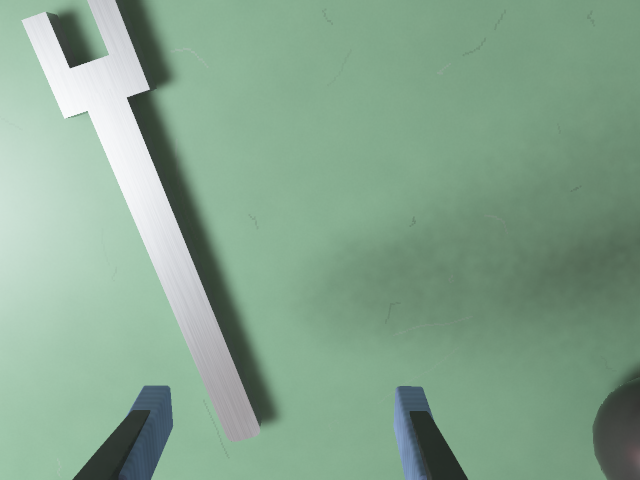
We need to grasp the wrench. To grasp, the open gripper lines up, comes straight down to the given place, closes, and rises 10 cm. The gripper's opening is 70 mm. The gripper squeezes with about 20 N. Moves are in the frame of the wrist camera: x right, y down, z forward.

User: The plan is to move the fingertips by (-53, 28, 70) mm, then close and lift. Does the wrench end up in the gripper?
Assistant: No

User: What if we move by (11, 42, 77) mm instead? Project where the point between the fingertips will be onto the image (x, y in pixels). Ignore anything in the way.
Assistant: (318, 448)

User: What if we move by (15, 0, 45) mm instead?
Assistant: (328, 372)

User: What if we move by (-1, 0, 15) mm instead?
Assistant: (282, 393)

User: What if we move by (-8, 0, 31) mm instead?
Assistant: (266, 381)

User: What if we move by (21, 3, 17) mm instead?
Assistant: (345, 401)
